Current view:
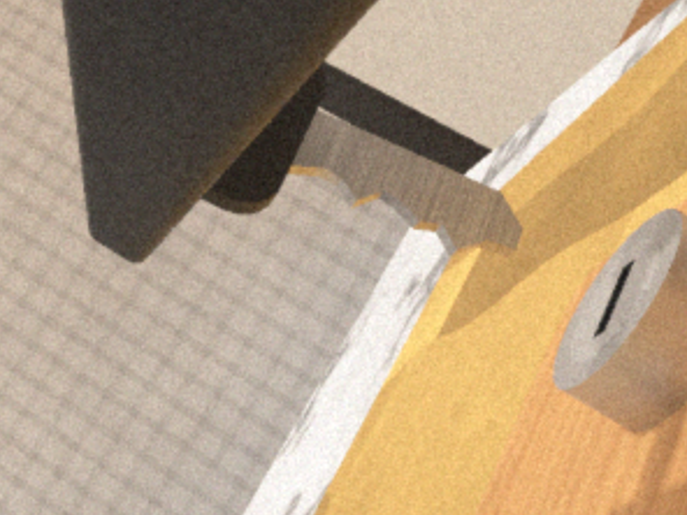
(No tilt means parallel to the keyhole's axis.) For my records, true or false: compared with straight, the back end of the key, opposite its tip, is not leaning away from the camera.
True
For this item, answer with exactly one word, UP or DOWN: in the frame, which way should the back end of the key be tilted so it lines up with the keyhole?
UP
